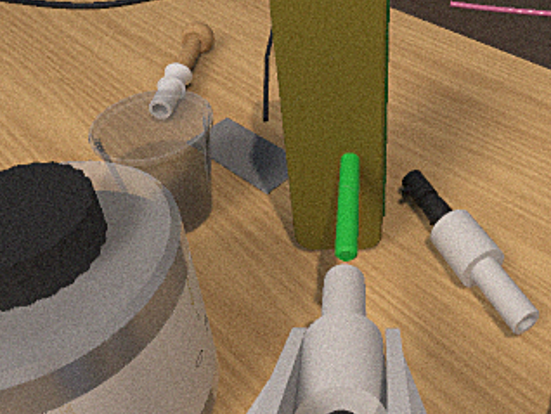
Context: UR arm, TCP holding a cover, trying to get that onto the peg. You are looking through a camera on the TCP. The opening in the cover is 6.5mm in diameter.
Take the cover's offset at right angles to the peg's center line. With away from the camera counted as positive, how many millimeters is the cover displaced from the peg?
-1.3 mm
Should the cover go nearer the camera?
No
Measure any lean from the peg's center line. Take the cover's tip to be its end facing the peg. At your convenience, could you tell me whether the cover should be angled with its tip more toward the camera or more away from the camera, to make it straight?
Toward
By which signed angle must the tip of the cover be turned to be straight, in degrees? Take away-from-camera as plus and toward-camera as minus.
-18°
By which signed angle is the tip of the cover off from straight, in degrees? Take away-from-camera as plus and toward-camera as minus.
+18°
